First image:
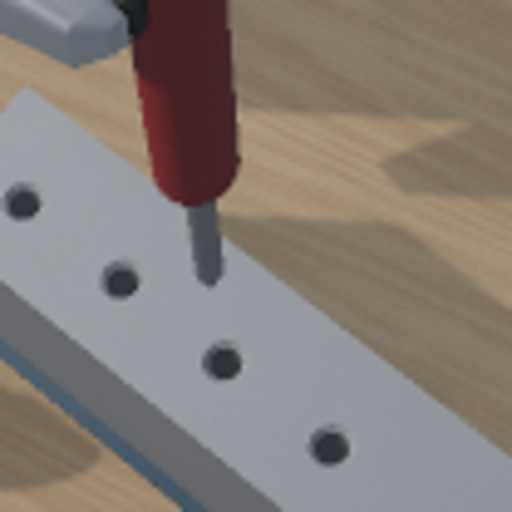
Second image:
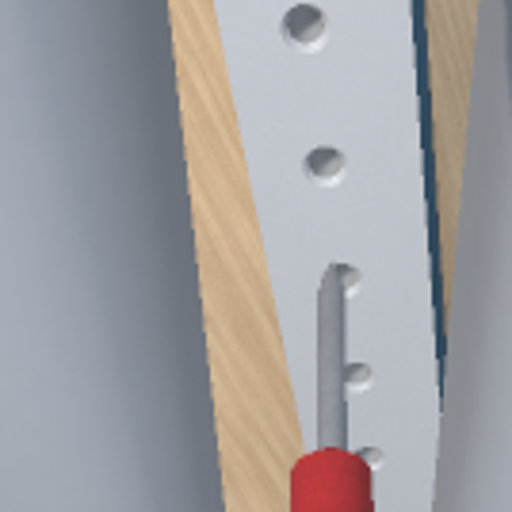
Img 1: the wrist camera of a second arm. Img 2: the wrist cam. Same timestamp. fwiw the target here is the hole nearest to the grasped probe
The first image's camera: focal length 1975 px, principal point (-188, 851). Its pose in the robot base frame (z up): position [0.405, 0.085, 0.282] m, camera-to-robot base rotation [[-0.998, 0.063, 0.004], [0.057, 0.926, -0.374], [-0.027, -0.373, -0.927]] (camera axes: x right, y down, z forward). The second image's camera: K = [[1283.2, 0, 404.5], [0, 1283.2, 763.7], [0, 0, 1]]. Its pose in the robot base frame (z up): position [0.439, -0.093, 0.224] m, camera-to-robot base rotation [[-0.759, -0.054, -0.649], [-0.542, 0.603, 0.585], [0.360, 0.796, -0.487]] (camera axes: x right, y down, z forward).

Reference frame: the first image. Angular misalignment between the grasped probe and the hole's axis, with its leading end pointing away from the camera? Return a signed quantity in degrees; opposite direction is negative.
3
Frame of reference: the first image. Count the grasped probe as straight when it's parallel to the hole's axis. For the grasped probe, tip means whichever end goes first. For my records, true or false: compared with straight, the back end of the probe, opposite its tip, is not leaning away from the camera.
True
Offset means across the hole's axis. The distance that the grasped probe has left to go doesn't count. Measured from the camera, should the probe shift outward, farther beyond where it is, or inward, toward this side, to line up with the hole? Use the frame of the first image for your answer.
Inward
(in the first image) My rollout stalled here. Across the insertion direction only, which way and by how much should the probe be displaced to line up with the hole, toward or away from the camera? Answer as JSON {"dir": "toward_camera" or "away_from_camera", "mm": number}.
{"dir": "toward_camera", "mm": 0.9}
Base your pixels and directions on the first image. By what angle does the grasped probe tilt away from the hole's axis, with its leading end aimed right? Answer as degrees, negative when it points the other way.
0
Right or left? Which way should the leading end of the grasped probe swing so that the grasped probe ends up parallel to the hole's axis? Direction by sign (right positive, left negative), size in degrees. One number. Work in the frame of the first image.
0
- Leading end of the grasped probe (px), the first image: (211, 286)
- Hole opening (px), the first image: (225, 361)
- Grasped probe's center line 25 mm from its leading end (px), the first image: (198, 181)
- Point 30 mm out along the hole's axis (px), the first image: (212, 236)
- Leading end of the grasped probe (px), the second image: (331, 263)
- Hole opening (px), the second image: (325, 167)
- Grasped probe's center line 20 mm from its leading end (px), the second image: (331, 409)
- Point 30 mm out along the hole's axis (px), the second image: (337, 356)
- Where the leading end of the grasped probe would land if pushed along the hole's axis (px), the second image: (325, 158)
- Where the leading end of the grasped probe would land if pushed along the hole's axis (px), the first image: (218, 355)
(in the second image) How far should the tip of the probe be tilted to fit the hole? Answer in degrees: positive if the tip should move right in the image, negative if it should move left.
-2°
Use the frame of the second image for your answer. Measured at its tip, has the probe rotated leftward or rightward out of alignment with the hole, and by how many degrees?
Rightward, 2°
